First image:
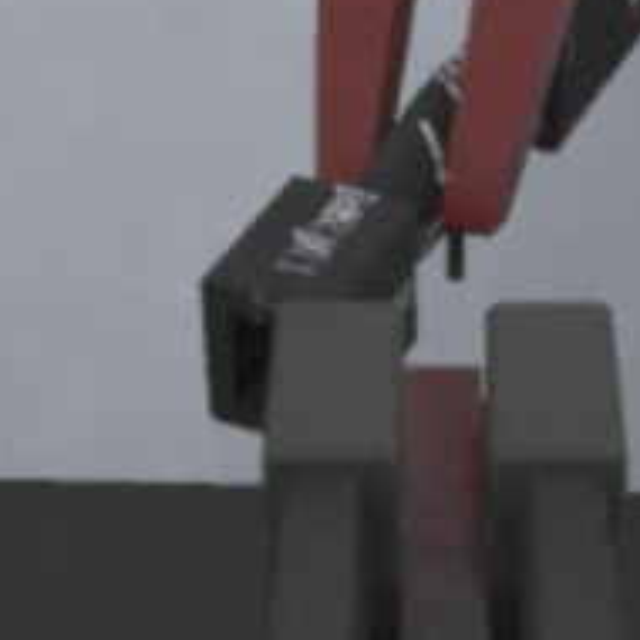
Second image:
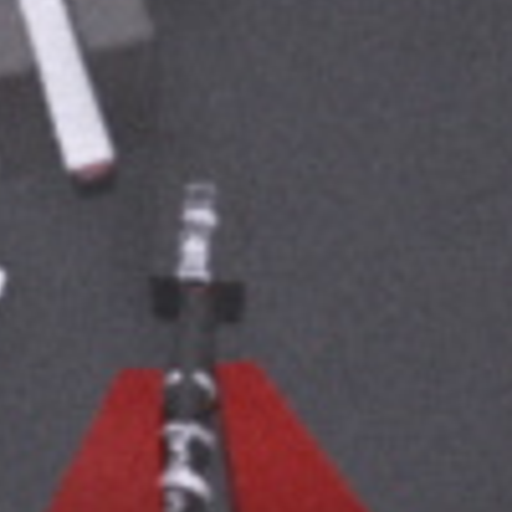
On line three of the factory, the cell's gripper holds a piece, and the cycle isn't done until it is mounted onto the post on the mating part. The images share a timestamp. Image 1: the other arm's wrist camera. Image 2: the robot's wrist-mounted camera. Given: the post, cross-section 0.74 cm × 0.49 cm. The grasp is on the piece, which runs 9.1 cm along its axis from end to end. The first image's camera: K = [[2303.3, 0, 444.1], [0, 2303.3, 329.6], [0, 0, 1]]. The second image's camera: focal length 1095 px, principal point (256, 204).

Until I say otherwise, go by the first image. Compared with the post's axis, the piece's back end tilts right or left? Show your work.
Leading end at (267, 368)
30 mm back along its center line: (438, 156)
If it were straight, that would be at (291, 151)
The difference has a component of 147.1 px right
At about 12.67 px/mm, that's 147.1 / 12.67 = 11.6 mm
Its back end leans asin(11.6 / 30) = 23° that way, so its leading end points left
Answer: Right
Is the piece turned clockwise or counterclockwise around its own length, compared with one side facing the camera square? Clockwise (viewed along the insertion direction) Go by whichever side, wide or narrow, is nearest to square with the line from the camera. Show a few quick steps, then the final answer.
Across its leading end, its midline runs from (202, 351) to (333, 386)
Square to the camera, that would run from (209, 322) to (324, 414)
So it's rolled about 32° clockwise
Answer: Clockwise
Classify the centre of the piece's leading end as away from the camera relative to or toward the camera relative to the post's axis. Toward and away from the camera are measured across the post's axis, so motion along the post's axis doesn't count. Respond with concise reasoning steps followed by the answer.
The first image: leading end at (267, 368), post at (444, 400)
The second image: leading end at (209, 186), post at (96, 186)
Let g be the gap along the axis, d the offset away from the first image's camera, and s the offset to the right in the first image
s ≈ -12.2 mm
In the first image it looks 2.2 mm out along the axis: 0.59 g - 0.81 d - 0.05 s = 2.2
In the second image it looks 3.8 mm out along the axis: 0.89 g + 0.45 d = 3.8
Solving: g = 3.8 mm, d = 0.8 mm
Answer: Away
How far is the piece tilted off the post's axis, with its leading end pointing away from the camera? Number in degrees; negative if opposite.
4
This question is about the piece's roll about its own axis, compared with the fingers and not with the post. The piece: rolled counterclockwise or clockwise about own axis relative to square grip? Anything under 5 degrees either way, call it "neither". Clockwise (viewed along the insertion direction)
neither
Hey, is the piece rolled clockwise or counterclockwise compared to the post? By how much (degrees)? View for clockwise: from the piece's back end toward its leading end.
0 degrees
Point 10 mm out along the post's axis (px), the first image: (444, 317)
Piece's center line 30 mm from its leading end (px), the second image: (185, 444)
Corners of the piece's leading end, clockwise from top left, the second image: (163, 155), (255, 162), (251, 214), (167, 208)
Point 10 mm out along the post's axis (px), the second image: (121, 263)
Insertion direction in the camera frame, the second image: [-0.33, -0.86, 0.40]
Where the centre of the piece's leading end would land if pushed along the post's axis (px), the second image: (198, 158)
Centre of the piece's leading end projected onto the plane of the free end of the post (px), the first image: (263, 401)
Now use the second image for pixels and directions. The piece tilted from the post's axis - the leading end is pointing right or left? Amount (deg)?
Right, 23 degrees
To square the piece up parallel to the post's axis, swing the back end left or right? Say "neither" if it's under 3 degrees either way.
Right
